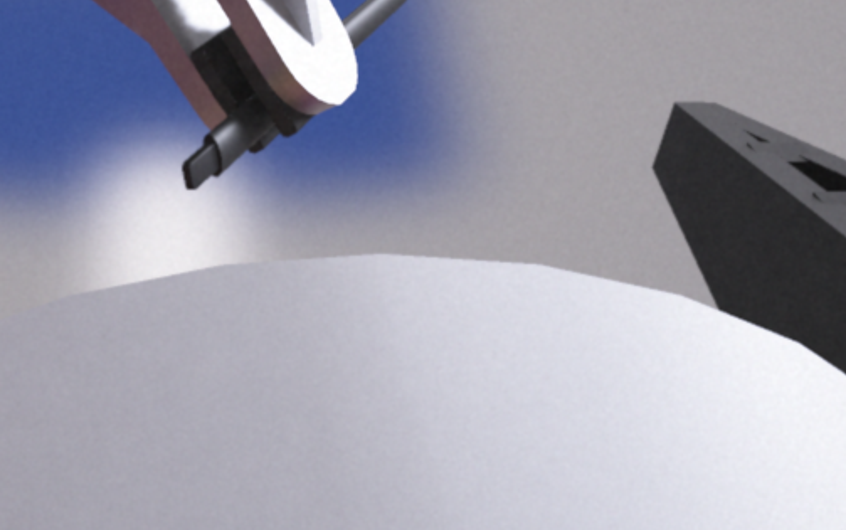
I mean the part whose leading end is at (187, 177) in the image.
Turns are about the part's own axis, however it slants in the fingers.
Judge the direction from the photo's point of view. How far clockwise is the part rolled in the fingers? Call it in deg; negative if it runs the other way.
+25
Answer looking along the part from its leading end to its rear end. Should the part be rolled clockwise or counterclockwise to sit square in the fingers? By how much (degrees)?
Counterclockwise, 25 deg
